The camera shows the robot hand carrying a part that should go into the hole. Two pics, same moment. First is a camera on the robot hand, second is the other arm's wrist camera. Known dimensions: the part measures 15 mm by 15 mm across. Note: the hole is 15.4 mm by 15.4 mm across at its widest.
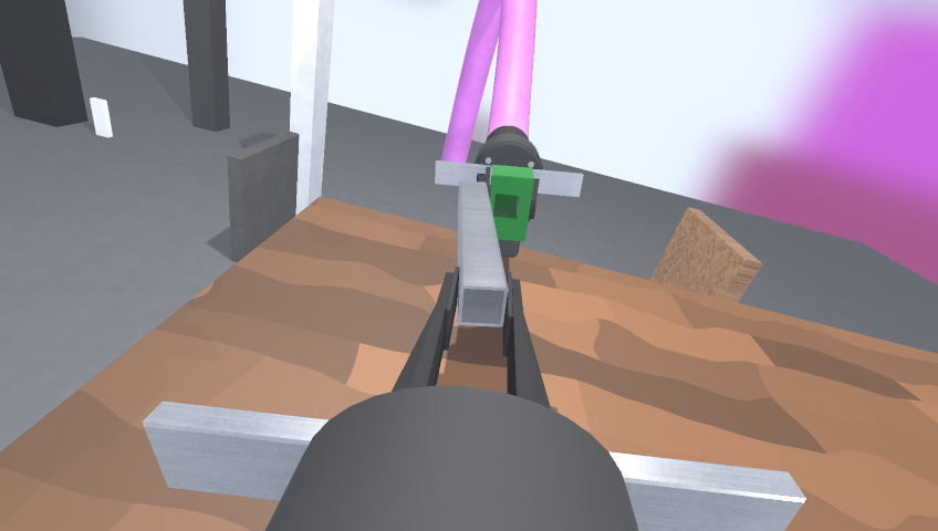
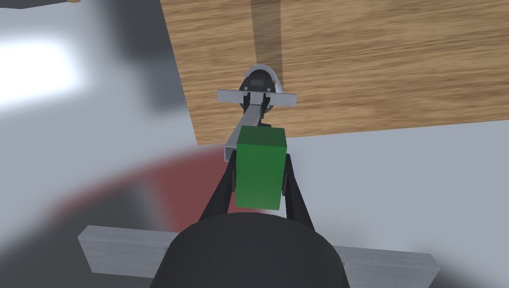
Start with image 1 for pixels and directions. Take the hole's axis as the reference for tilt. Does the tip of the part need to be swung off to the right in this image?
Yes.
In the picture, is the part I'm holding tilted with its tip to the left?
Yes
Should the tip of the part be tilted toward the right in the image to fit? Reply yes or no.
yes
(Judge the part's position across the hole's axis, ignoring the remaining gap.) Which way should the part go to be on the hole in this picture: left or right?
right
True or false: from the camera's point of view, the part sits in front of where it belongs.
True
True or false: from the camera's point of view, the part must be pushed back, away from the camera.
True
